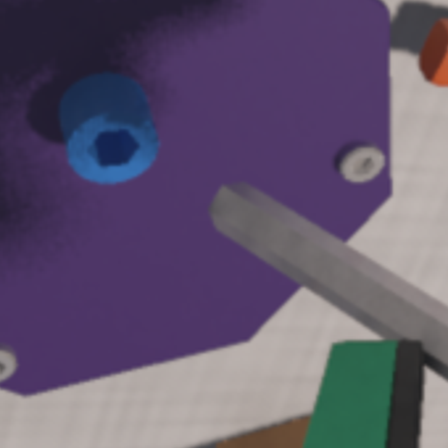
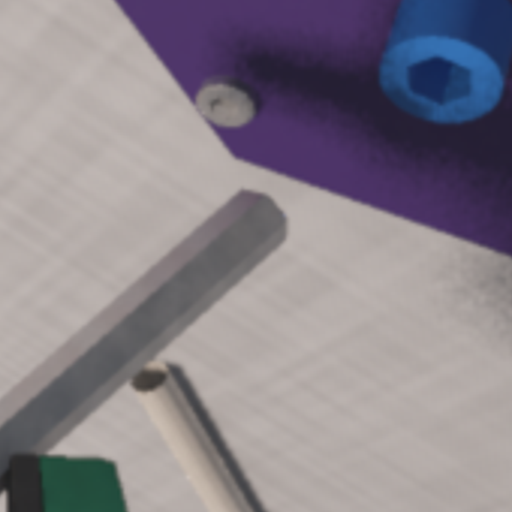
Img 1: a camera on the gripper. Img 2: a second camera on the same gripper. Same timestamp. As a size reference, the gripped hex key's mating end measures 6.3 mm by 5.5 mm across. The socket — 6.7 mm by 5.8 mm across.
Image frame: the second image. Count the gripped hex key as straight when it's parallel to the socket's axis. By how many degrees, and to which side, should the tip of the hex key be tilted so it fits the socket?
25° to the left
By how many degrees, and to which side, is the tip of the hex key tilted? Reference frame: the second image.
25° to the right
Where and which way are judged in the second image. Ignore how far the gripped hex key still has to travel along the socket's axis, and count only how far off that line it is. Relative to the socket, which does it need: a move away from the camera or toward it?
toward
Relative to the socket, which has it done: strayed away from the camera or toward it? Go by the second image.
away
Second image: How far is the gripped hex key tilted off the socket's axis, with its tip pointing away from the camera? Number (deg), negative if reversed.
-7
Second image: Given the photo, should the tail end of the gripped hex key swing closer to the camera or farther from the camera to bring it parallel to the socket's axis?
Closer
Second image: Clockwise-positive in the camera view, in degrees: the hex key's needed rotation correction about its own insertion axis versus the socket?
-12°
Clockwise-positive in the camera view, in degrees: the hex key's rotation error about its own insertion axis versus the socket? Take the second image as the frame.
12°
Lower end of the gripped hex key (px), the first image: (228, 204)
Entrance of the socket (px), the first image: (113, 148)
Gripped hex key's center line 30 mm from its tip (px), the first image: (401, 313)
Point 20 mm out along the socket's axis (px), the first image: (139, 253)
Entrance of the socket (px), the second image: (439, 80)
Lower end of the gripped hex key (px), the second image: (266, 211)
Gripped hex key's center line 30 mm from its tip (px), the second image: (36, 414)
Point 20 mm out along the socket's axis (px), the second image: (394, 233)
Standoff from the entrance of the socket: 19.4 mm
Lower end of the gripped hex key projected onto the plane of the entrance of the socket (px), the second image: (317, 70)
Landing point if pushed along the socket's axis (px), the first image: (195, 106)
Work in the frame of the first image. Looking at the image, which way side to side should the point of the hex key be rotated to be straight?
Right
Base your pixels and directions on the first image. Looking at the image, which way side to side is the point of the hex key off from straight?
Left
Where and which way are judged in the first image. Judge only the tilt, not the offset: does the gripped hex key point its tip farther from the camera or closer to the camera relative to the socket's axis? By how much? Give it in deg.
Farther, 7°
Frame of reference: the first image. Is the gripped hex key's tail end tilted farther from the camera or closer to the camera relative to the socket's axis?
Closer
